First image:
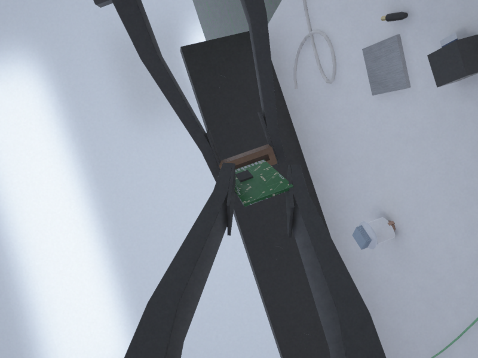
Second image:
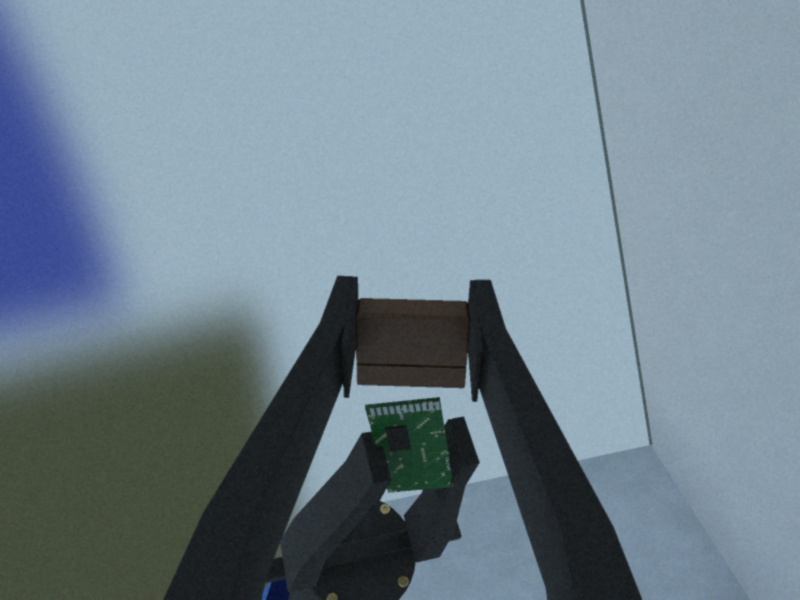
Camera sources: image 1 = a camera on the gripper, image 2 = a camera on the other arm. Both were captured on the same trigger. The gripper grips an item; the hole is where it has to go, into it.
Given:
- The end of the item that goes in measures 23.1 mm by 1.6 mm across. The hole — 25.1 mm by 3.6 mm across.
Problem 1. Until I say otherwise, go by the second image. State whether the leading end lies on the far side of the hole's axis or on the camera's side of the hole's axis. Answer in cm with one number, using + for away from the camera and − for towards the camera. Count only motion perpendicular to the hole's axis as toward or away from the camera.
0.0
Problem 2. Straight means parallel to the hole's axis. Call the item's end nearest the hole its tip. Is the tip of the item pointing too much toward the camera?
Yes
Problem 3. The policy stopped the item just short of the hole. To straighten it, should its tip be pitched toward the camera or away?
Its tip should be pitched away from the camera.
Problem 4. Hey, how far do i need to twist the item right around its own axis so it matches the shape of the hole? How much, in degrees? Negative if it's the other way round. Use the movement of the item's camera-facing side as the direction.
-2
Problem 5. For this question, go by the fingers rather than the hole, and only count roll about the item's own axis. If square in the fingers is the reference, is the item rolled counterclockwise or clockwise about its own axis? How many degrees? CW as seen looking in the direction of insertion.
Counterclockwise, 17°
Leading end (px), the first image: [244, 167]
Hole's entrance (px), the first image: [248, 164]
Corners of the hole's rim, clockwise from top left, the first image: [226, 168], [268, 153], [270, 159], [228, 174]
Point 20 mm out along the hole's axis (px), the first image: [249, 168]
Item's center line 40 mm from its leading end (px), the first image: [264, 191]
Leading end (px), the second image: [402, 402]
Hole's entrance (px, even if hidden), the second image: [411, 376]
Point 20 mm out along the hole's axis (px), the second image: [409, 428]
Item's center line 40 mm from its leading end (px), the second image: [418, 476]
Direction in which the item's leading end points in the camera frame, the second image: [-0.14, -0.74, -0.65]
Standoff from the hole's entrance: 1.0 cm
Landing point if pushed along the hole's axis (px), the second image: [402, 376]
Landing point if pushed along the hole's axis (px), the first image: [244, 165]
